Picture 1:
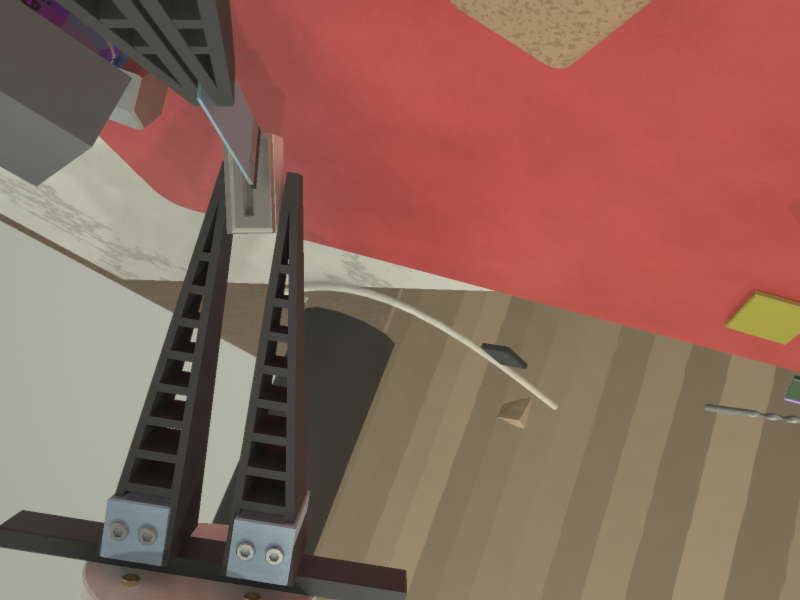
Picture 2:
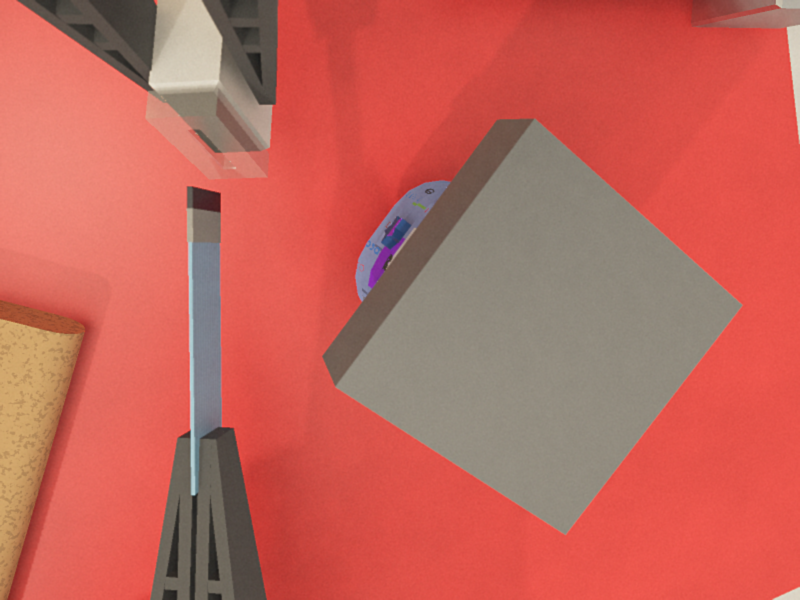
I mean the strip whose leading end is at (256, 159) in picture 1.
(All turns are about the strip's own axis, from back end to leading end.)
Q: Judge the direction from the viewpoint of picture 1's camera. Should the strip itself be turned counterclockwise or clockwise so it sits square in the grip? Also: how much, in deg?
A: Counterclockwise, 3°
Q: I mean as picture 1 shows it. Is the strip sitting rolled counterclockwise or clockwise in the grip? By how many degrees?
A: Clockwise, 3°
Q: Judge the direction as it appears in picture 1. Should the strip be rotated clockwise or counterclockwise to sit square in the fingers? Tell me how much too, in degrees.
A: Counterclockwise, 3°
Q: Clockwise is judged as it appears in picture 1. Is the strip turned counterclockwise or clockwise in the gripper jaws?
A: Clockwise
